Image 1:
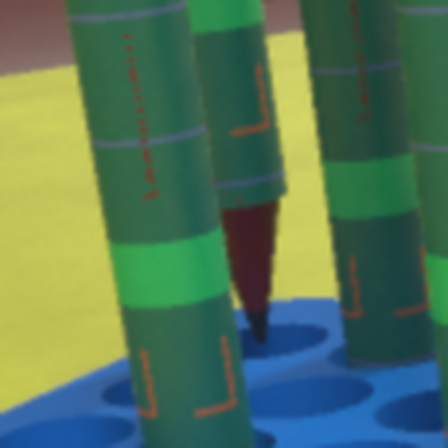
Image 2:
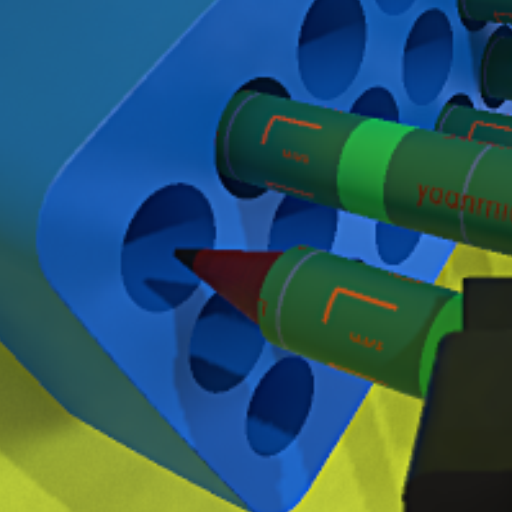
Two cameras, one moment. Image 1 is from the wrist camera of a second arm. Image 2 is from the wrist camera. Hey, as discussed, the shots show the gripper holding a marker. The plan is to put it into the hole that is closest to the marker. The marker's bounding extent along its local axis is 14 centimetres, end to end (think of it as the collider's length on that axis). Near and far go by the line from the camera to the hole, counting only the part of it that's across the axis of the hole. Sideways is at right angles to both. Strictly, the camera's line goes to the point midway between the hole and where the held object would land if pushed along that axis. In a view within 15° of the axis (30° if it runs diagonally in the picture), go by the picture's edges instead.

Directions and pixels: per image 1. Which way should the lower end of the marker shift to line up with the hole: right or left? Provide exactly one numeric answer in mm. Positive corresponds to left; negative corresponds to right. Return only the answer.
-0.6
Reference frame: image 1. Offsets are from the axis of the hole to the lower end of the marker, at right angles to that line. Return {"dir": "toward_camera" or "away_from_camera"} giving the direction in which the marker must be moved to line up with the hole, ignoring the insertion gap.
{"dir": "away_from_camera"}
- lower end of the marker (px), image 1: (261, 343)
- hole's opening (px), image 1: (265, 341)
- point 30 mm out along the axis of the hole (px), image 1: (235, 144)
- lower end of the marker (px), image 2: (176, 252)
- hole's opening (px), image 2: (170, 248)
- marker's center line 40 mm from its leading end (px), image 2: (400, 333)
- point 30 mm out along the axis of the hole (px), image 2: (331, 307)
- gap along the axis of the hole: 0.2 mm
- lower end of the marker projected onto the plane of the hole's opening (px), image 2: (175, 252)
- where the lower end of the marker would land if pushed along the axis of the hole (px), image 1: (261, 344)
